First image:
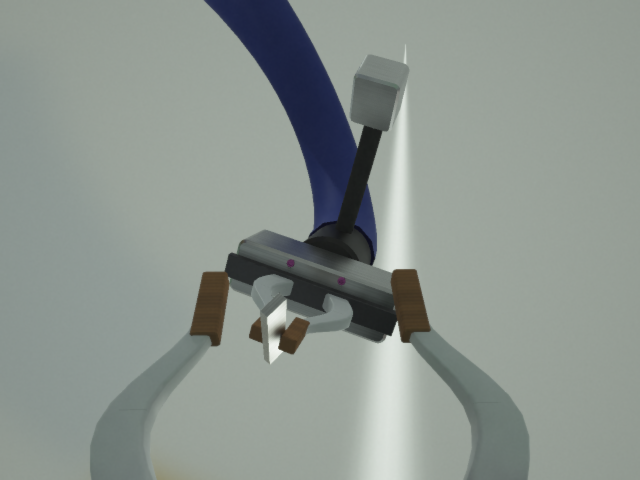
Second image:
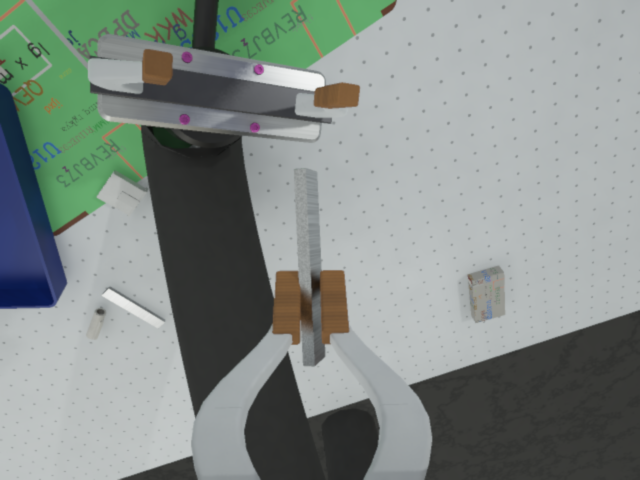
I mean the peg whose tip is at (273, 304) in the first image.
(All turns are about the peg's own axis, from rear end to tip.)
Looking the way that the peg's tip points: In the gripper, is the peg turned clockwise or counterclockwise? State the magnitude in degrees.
Counterclockwise, 21 degrees
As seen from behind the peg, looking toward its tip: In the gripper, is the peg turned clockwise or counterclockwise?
Counterclockwise
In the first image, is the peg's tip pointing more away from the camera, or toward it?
Toward
